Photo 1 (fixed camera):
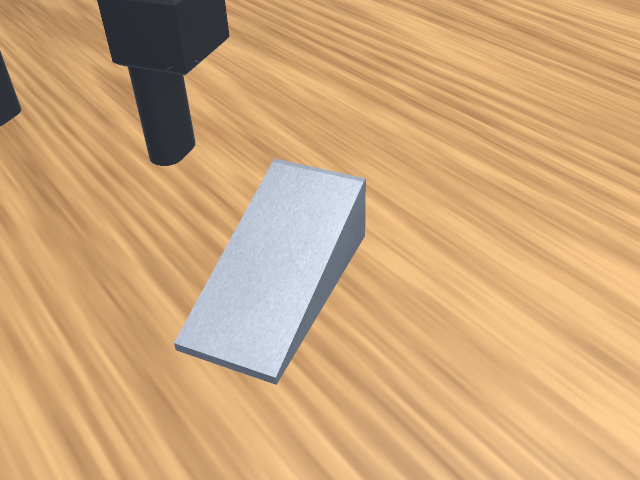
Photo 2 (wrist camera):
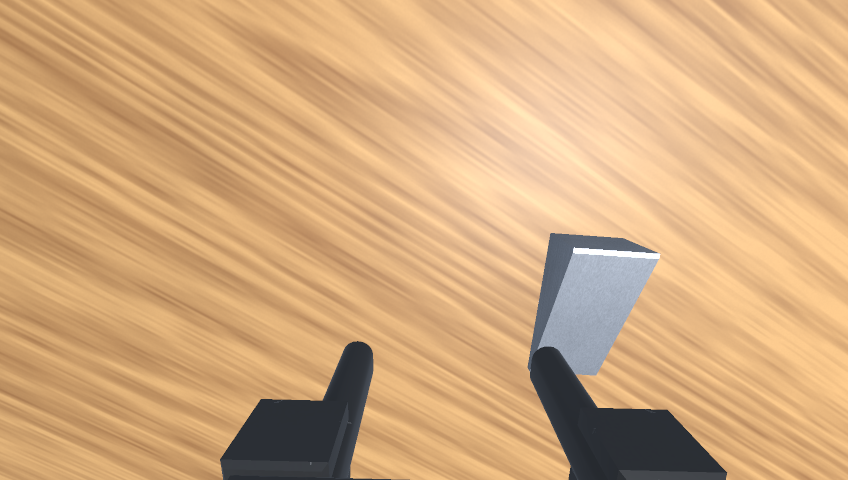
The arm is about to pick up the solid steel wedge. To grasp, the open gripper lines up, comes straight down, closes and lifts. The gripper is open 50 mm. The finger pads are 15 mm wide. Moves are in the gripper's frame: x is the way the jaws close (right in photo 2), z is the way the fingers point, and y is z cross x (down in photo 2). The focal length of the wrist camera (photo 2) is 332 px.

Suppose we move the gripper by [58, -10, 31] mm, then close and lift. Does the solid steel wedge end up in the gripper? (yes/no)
yes

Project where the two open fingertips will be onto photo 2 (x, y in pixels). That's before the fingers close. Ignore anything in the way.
[529, 297] and [653, 300]

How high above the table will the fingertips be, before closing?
12 mm

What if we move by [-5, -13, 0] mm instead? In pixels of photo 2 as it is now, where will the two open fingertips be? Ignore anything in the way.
[358, 324] and [520, 329]

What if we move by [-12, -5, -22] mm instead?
[312, 397] and [511, 402]
